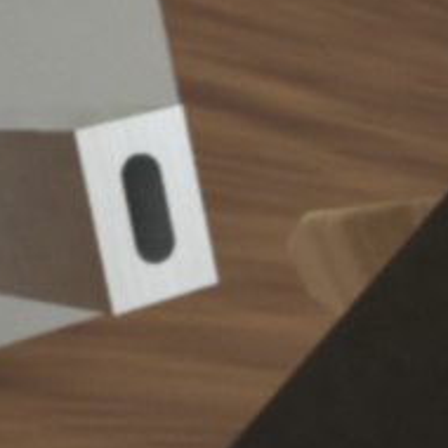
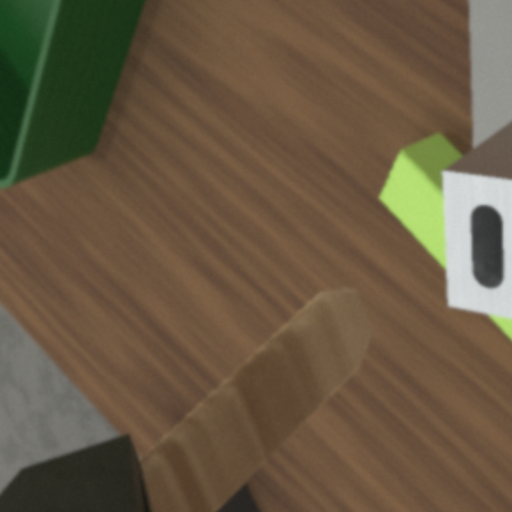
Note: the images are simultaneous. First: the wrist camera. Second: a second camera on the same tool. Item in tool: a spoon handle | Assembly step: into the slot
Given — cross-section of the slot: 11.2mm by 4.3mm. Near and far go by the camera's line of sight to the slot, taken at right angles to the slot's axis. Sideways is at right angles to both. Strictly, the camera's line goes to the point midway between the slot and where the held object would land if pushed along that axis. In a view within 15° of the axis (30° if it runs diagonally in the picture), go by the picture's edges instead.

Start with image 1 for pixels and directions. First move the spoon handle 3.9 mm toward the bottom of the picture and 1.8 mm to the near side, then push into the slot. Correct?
No. That move goes the wrong way. Tilt the spoon handle's back end 6 degrees toward the bottom of the picture and 2 degrees to the far side, pivoting on its leading end. Twist it 13 degrees clockwise, as seen from its back end. Shift the spoon handle 3.9 mm toward the top of the picture and 1.8 mm to the near side. Then guide it straight in.
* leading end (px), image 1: [306, 266]
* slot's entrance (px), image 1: [148, 208]
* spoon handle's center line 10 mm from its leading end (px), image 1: [366, 262]
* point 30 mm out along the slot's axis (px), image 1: [310, 221]
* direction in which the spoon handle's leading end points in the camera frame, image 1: [-0.63, 0.10, 0.77]
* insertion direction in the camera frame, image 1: [-0.66, 0.00, 0.76]
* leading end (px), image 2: [359, 311]
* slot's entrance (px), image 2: [487, 247]
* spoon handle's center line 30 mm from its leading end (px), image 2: [193, 471]
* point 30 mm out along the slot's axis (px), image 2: [350, 358]
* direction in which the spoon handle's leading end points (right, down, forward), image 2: [0.63, -0.58, 0.52]
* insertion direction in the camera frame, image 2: [0.66, -0.49, 0.58]
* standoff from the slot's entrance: 27.1 mm
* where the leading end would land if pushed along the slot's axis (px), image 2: [483, 214]
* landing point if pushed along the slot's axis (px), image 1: [160, 249]
